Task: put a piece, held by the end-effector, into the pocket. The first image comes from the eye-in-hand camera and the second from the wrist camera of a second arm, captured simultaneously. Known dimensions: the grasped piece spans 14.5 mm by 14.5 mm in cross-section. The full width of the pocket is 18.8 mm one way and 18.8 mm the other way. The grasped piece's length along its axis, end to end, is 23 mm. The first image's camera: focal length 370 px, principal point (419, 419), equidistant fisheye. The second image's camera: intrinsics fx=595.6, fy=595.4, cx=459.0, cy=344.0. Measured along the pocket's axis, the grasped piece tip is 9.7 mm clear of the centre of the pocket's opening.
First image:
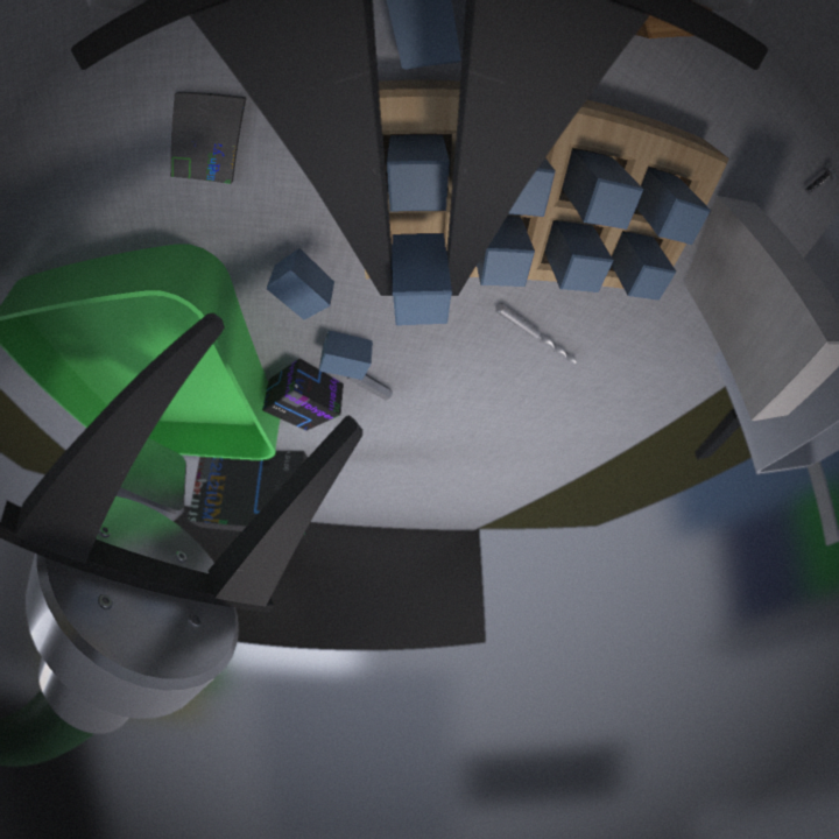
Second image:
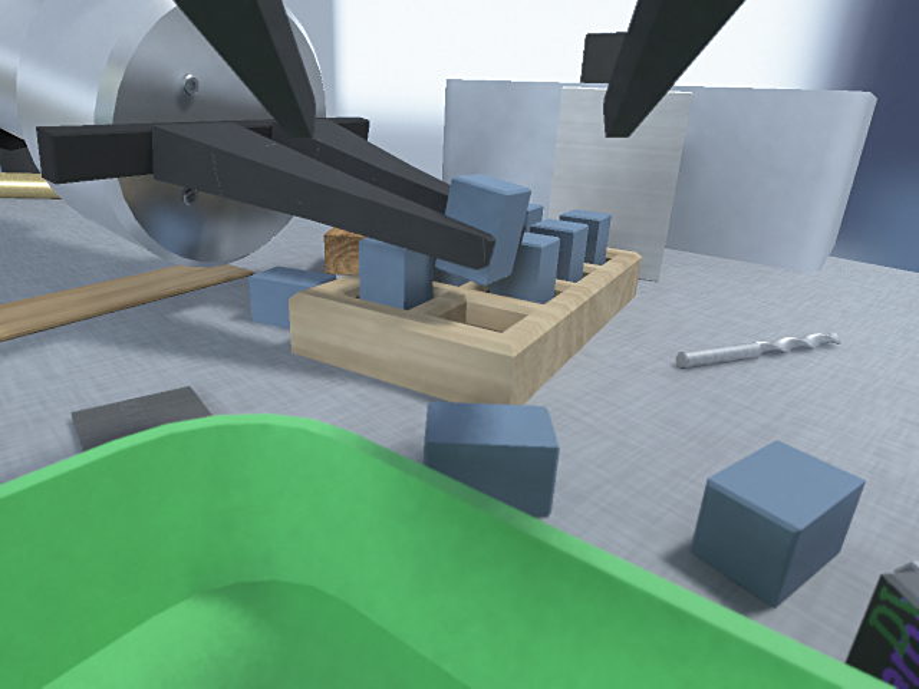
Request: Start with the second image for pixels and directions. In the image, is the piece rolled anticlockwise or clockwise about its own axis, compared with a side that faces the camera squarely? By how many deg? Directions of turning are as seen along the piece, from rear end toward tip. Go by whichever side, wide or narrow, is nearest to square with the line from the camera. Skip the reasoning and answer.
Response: clockwise, 25°
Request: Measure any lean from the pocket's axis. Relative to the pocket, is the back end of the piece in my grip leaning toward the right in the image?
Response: Yes
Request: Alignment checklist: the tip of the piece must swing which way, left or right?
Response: right
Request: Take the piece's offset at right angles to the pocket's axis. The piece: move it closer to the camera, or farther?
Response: Closer
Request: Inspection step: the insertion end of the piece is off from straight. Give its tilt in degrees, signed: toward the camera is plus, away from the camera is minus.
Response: -3°
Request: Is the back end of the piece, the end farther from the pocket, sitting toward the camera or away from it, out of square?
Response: Toward the camera
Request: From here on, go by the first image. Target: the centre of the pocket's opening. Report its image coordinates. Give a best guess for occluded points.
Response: (417, 239)
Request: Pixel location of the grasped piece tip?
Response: (417, 249)
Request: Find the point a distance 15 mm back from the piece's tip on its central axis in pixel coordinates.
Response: (420, 287)
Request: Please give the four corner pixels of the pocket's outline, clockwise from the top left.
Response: (386, 216), (448, 215), (445, 262), (389, 263)
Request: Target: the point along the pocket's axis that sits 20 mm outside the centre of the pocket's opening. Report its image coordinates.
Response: (418, 279)
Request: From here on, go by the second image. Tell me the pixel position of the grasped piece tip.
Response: (473, 272)
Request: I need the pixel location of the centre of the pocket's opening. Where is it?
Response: (481, 311)
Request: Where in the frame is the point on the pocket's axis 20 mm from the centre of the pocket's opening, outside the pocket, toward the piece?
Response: (486, 233)
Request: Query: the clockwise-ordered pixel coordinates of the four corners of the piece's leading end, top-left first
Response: (438, 268), (463, 260), (507, 276), (484, 286)
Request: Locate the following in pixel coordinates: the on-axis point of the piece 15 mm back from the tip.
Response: (486, 214)
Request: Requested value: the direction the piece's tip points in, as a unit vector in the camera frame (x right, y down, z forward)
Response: [-0.20, 0.89, 0.42]
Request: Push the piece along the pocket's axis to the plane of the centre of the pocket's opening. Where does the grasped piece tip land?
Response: (471, 308)
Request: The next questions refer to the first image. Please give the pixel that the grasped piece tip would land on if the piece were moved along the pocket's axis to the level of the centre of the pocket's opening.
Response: (417, 232)
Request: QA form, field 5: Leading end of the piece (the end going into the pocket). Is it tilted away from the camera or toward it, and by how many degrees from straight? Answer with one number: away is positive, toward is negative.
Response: -9°
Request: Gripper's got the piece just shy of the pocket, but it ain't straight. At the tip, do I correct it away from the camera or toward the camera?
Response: Away
